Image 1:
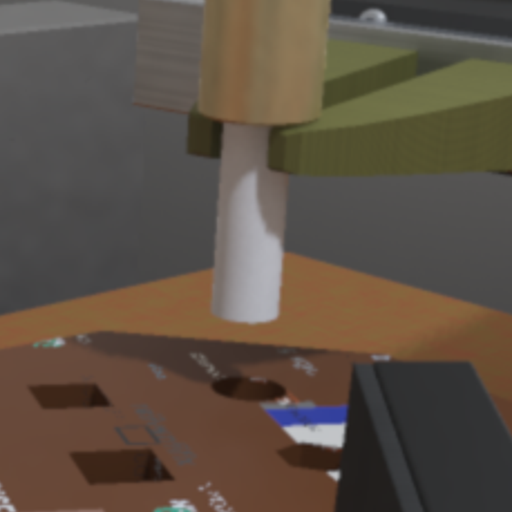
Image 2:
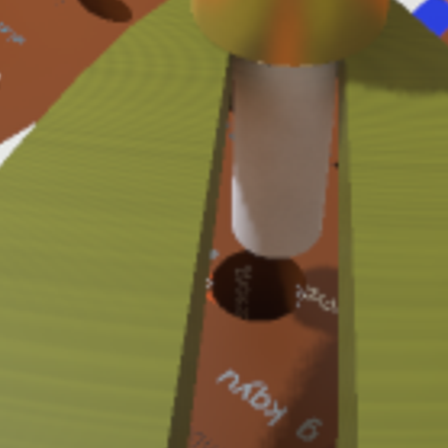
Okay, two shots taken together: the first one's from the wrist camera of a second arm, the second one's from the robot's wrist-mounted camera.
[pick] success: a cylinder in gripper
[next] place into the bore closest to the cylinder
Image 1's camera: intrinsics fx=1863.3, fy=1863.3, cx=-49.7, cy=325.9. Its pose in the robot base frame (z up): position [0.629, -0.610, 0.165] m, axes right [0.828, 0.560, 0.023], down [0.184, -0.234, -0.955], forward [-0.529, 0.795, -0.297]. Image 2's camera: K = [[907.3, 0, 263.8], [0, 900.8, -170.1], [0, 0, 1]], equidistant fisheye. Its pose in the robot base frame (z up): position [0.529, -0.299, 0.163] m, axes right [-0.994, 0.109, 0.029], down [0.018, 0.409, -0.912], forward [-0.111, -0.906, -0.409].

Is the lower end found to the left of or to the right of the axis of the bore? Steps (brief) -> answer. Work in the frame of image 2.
Lower end at (277, 224), bore at (258, 284)
Gap along the axis ≈ 11.5 mm
Pushed straight in, it lands at (273, 285)
Its miss has a component of 14.8 px to the right
Scale that way ≈ 8.5 px/mm
Offset = 14.8 / 8.5 = 1.7 mm
=> right
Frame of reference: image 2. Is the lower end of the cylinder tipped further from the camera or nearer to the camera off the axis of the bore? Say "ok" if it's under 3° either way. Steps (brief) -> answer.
Lower end at (277, 224)
20 mm back along its center line: (285, 90)
If it were straight, that would be at (285, 90)
The difference has a component of 0.0 px nearer to the camera
At about 6.65 px/mm, that's 0.0 / 6.65 = 0.0 mm
Its top leans asin(0.0 / 20) = 0° that way
=> ok
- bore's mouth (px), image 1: (248, 388)
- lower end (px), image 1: (244, 312)
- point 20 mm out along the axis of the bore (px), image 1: (258, 259)
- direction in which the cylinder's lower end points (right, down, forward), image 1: [-0.02, 0.95, 0.30]
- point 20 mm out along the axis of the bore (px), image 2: (263, 171)
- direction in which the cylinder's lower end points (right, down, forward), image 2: [-0.03, 0.91, 0.41]
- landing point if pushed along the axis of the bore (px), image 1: (239, 385)
